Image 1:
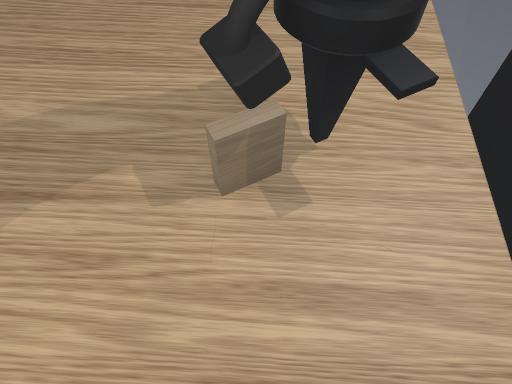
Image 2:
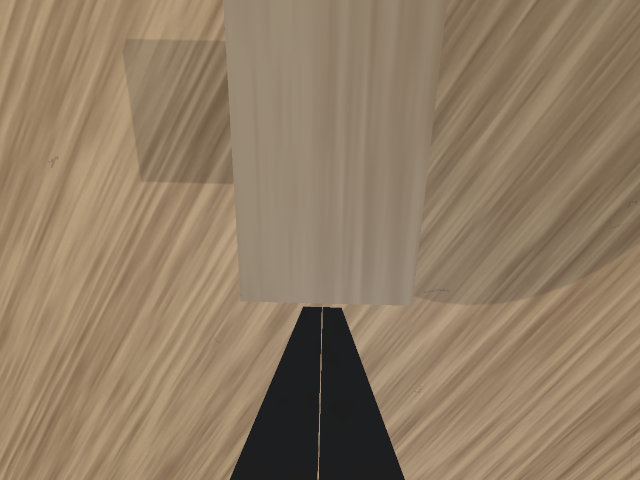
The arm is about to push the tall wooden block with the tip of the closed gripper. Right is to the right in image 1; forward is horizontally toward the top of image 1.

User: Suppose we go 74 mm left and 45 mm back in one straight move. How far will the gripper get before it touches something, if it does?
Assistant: About 25 mm
